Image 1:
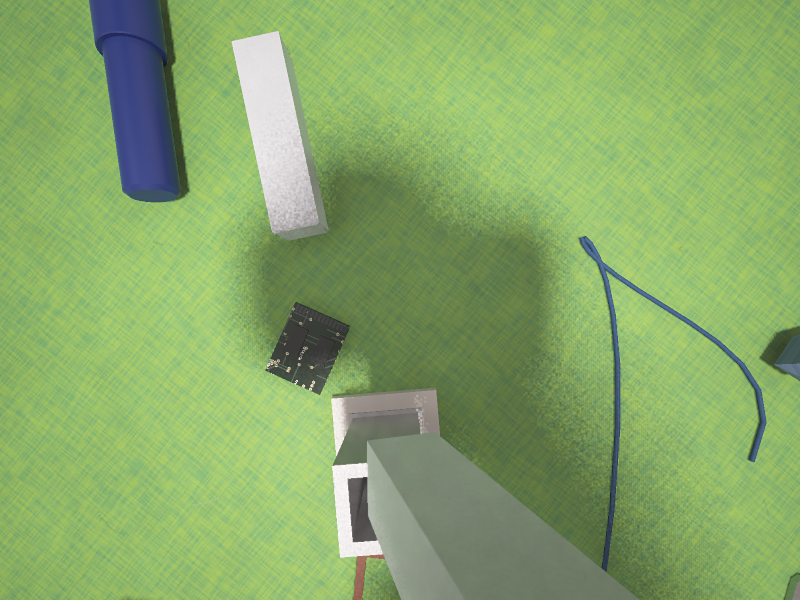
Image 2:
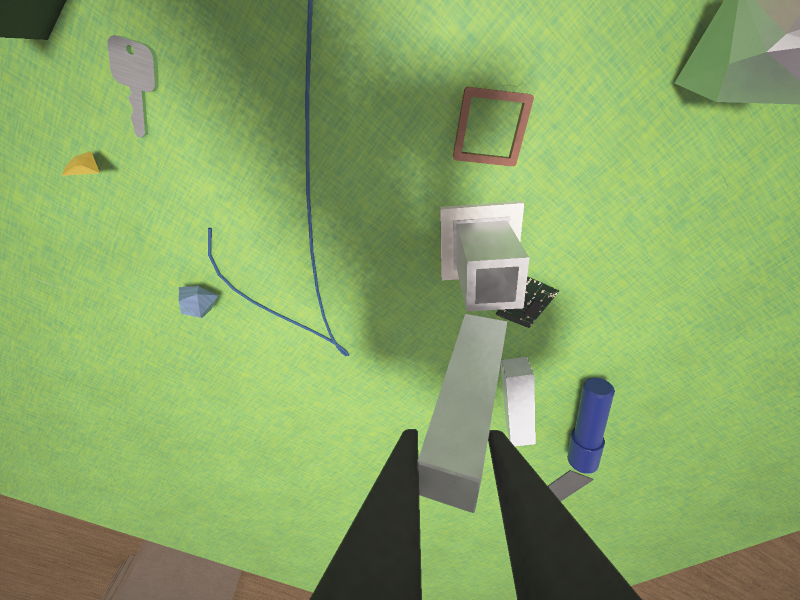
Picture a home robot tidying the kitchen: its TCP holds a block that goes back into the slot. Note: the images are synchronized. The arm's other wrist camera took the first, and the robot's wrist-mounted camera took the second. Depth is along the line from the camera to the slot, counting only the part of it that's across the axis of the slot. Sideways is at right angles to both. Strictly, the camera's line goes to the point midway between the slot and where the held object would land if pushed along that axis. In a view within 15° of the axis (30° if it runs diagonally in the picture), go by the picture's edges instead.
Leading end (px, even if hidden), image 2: [483, 332]
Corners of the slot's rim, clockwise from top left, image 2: [476, 269], [519, 266], [515, 301], [475, 303]
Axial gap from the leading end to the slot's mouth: 15.5 mm
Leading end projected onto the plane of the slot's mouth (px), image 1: [402, 450]

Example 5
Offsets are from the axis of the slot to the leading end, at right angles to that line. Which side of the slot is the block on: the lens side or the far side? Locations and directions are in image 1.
the lens side

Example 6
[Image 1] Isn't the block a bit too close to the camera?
Yes
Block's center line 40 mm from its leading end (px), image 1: [463, 557]
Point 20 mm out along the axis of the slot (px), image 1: [377, 547]
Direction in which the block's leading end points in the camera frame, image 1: [-0.29, 0.03, 0.96]
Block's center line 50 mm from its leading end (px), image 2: [466, 405]

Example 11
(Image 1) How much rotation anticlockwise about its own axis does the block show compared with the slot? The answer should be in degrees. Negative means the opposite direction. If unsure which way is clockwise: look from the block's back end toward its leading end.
-4

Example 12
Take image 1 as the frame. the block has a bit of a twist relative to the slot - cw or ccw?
cw
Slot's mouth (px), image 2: [496, 285]

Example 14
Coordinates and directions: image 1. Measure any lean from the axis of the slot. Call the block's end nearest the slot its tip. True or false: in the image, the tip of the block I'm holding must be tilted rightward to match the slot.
True

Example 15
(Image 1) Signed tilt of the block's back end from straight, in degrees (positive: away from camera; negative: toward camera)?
-3°

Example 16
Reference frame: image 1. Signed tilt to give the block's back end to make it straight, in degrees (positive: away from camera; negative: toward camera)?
+3°
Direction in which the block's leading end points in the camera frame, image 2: [0.32, -0.54, 0.78]
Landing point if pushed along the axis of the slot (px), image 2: [479, 315]
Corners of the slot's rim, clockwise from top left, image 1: [347, 478], [411, 473], [416, 537], [352, 542]
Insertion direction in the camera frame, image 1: [0.01, 0.00, 1.00]
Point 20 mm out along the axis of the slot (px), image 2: [504, 307]
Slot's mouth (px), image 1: [381, 508]
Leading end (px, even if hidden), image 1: [401, 471]

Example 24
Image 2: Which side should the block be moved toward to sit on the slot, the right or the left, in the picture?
right

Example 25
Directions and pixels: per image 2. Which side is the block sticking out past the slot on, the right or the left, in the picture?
left
